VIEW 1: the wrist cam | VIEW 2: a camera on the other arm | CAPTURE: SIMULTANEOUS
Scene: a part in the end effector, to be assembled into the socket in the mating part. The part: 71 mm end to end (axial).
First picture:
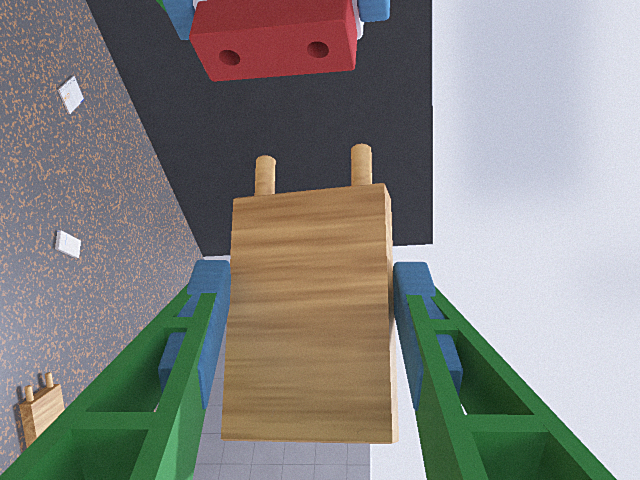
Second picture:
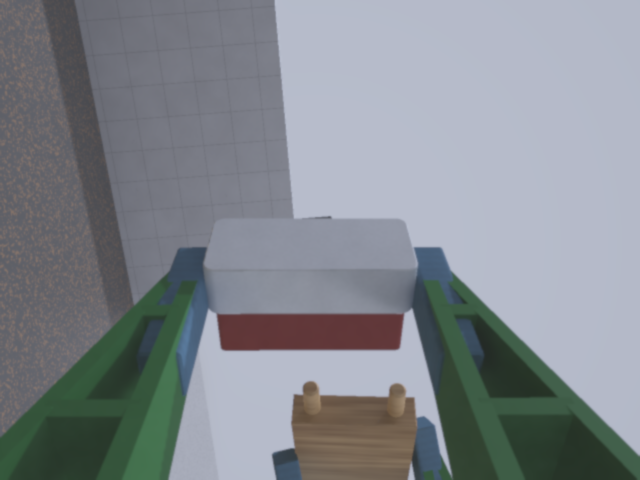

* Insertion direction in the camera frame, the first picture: [0.09, -0.90, 0.44]
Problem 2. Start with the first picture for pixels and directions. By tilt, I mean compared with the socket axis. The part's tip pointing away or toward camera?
toward
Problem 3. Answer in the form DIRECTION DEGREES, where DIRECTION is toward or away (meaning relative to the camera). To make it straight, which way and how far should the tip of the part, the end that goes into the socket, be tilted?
away 8
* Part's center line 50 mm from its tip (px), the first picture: (310, 346)
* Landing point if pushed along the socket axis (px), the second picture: (358, 310)
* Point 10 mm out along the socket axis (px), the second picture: (310, 353)
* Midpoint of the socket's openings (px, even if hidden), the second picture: (310, 325)
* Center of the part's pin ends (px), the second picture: (354, 388)
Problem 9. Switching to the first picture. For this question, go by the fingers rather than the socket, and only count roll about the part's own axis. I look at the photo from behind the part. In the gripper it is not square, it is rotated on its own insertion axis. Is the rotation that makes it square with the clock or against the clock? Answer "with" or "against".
with
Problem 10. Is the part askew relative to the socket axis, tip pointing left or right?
Left
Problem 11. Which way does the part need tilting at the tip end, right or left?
Right
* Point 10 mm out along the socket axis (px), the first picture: (268, 81)
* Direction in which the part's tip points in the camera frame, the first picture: [0.01, -0.96, 0.29]
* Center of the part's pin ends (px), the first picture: (312, 153)
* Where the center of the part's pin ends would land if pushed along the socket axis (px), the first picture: (321, 65)
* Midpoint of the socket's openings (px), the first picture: (272, 53)
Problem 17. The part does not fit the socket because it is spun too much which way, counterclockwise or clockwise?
counterclockwise
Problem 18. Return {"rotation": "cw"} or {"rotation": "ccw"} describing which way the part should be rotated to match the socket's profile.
{"rotation": "cw"}
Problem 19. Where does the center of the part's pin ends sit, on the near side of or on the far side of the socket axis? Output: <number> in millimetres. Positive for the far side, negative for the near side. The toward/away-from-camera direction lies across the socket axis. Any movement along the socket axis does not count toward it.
1
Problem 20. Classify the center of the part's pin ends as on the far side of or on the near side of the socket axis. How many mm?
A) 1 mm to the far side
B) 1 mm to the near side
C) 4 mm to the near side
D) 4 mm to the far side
A
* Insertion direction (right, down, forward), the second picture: [0.00, -0.82, -0.57]
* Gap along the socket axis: 30 mm
